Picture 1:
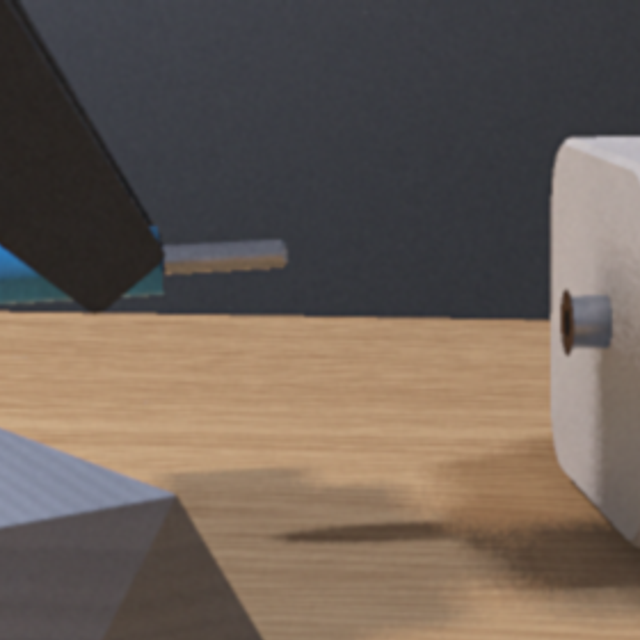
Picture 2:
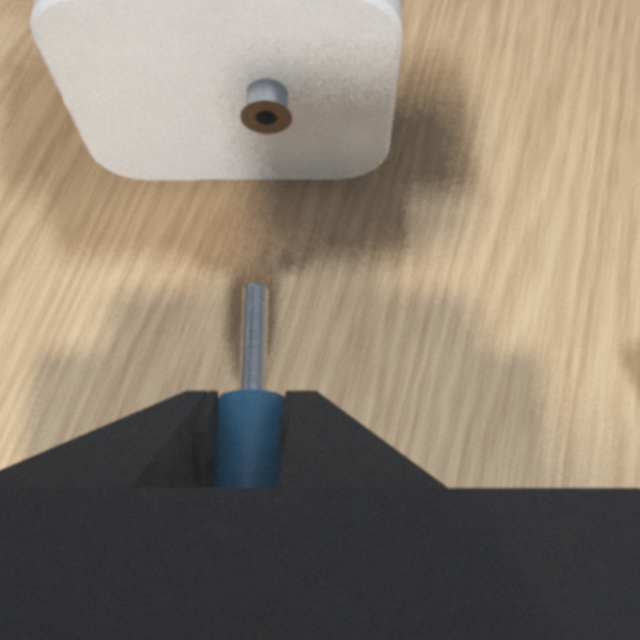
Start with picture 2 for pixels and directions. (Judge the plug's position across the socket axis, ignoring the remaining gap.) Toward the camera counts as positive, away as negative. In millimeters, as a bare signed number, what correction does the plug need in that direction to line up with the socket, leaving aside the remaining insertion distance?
-11.5
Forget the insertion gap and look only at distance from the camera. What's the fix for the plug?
Move it away from the camera.
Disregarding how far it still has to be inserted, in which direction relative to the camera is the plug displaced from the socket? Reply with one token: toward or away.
toward
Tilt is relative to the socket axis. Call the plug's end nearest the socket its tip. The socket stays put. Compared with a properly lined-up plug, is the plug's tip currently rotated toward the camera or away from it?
The tip is rotated 2° toward the camera.
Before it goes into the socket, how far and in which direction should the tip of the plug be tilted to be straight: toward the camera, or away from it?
2° away from the camera
